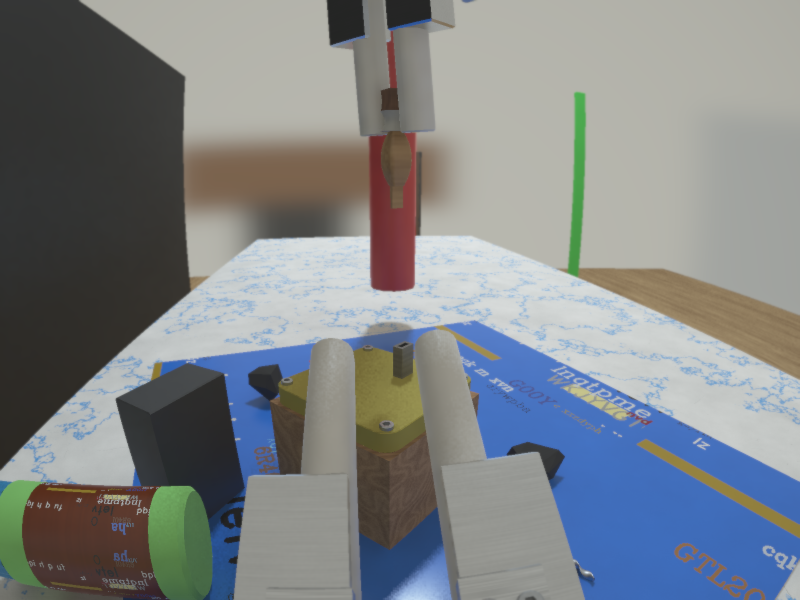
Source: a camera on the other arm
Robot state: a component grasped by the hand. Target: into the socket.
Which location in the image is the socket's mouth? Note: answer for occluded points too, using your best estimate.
[403, 344]
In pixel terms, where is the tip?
[396, 208]
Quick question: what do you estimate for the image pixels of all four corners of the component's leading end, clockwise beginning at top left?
[390, 208], [400, 207], [403, 207], [392, 208]
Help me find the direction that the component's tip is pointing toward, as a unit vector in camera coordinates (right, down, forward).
[0.01, 0.95, 0.30]
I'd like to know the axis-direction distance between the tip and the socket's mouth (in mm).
67.2
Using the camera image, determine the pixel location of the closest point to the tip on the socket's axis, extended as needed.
[405, 208]
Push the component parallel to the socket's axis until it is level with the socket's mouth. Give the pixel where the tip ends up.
[395, 341]
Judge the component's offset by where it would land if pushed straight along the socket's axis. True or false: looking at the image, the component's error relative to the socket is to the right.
False
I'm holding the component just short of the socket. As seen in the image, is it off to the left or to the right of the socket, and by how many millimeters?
To the left, 3.9 mm
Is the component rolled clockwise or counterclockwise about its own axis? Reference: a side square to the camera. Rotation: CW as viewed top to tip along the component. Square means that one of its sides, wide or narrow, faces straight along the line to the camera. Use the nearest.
counterclockwise
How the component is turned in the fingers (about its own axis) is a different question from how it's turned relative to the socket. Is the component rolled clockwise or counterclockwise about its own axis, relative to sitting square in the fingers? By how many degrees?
Can't tell exactly from this view: somewhere between 34.0 degrees clockwise and 4.0 degrees counterclockwise. I'd look again from closer, or from another side.
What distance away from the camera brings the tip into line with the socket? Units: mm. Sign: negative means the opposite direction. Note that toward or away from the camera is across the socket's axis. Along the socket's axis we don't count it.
-5.5
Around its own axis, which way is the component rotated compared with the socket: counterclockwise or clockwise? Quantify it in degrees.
Can't tell exactly from this view: somewhere between 33.0 degrees clockwise and 5.0 degrees counterclockwise. I'd look again from closer, or from another side.
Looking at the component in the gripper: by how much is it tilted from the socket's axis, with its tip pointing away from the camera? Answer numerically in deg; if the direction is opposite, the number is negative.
2.9
